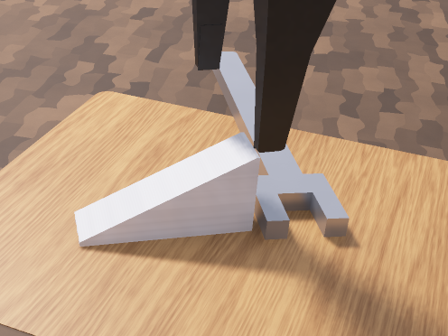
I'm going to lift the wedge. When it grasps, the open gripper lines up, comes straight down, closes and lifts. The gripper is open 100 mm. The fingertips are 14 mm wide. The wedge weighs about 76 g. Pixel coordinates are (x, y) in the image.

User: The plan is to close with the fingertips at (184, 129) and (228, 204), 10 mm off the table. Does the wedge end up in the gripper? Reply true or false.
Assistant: false
